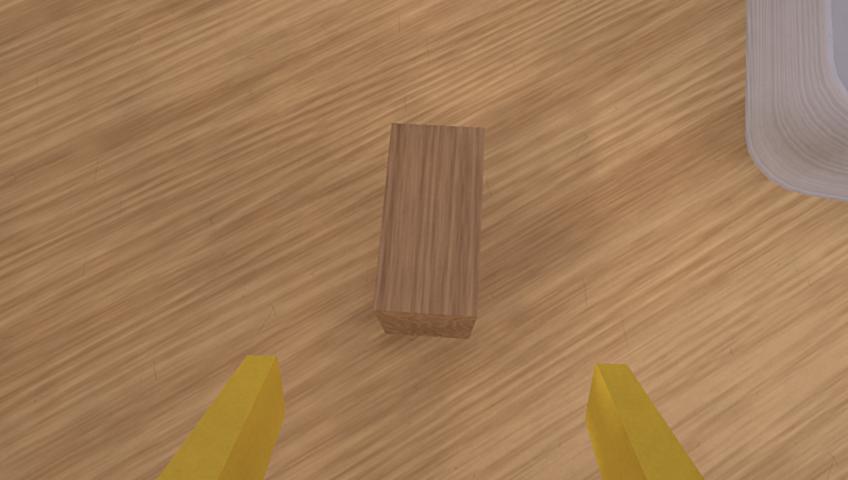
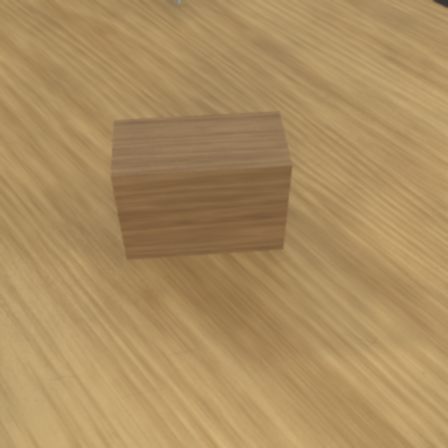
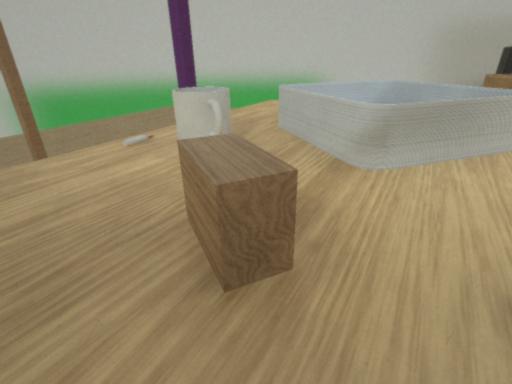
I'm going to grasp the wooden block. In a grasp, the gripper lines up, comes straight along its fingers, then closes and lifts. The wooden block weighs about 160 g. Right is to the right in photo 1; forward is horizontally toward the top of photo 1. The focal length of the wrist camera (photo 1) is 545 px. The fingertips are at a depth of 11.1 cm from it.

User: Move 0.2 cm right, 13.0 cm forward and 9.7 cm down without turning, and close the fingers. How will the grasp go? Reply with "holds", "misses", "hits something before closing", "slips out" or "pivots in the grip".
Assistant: misses
